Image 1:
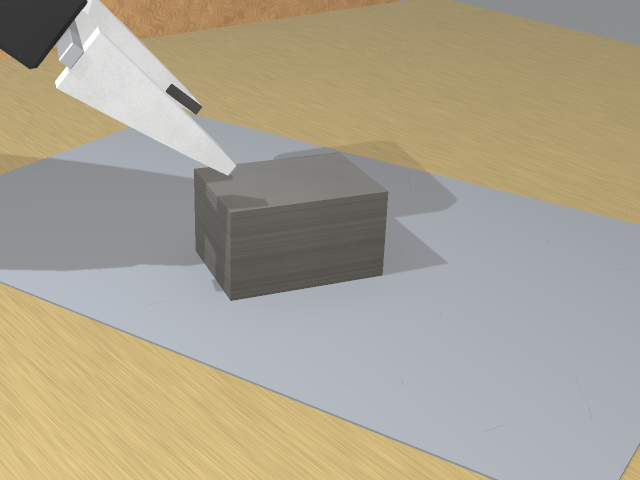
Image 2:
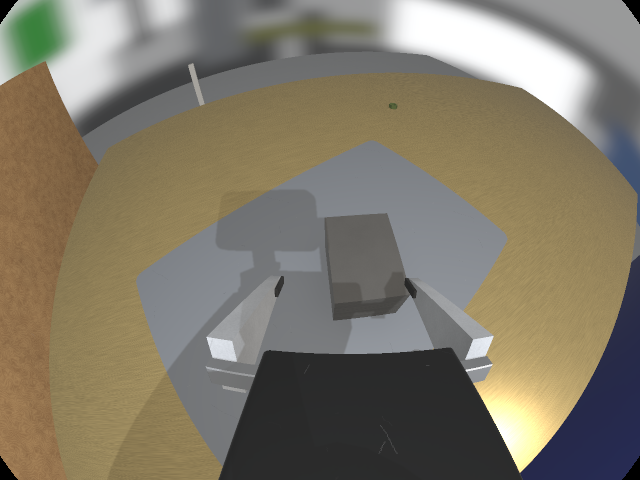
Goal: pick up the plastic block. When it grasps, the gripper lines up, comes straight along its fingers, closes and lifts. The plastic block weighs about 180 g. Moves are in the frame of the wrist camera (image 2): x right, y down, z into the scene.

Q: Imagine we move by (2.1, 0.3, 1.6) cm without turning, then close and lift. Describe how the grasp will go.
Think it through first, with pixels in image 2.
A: Open fingertips: (316, 280) and (423, 280)
Their height above the table: 4.8 cm
Way in: clear.
Between the pads: nothing. They close 0.2 cm to the side of it.
Answer: The fingers miss it, and close on air.

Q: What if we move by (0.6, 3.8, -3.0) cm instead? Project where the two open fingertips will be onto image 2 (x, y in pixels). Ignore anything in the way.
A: (289, 352) and (425, 351)

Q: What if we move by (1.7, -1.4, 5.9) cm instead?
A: (312, 253) and (400, 255)

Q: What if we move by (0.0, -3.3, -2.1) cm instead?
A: (278, 227) and (417, 230)

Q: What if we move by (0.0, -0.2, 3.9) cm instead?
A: (291, 269) and (388, 271)

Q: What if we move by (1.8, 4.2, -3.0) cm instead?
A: (310, 359) and (441, 353)

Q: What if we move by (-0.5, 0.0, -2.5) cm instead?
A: (269, 286) and (411, 288)

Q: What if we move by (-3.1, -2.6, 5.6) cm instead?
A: (259, 239) and (349, 241)

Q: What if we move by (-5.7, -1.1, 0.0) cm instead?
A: (205, 261) and (319, 266)
